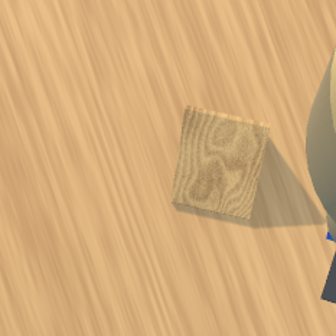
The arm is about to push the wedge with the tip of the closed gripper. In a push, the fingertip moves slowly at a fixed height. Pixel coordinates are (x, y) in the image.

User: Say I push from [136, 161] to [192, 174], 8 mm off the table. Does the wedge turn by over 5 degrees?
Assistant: Yes
